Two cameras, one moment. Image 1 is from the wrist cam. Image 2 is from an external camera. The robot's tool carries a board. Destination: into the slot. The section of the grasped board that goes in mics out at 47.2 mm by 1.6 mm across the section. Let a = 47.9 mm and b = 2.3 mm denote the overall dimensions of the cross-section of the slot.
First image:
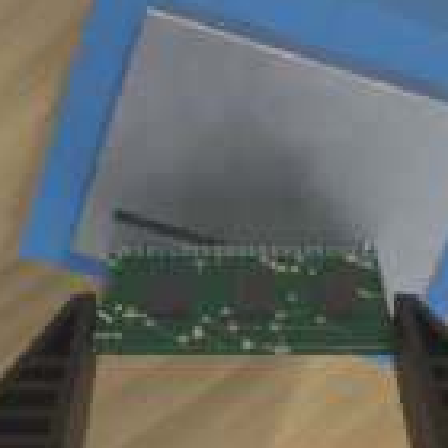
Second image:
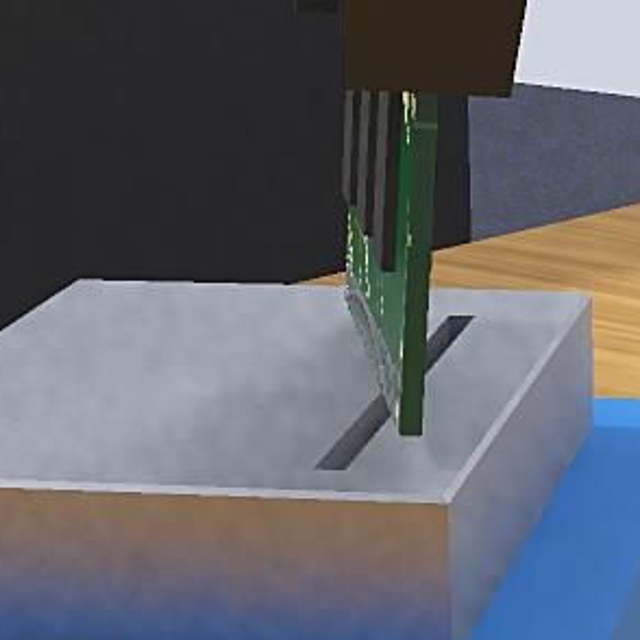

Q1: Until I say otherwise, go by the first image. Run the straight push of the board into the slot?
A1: No. Tilt the board's tail end 5° toward the viewer, pivoting on its leading end. Turn it 18° clockwise, as seen from its tail end. Shift the board 1.7 mm away from the viewer. Then slide it straight in.
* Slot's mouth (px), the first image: (240, 253)
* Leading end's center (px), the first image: (242, 248)
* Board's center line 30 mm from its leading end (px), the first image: (245, 347)
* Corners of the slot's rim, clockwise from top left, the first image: (115, 209), (366, 285), (362, 296), (112, 220)
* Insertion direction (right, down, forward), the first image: [0.02, -0.31, 0.95]
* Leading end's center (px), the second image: (379, 363)
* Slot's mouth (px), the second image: (402, 384)
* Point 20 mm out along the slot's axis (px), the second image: (393, 122)
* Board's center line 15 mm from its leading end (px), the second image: (388, 166)
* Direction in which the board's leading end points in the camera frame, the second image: [-0.07, 0.93, 0.37]
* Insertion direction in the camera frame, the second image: [0.01, 0.92, 0.40]
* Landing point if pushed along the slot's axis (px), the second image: (380, 384)
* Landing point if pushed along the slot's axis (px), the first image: (242, 244)
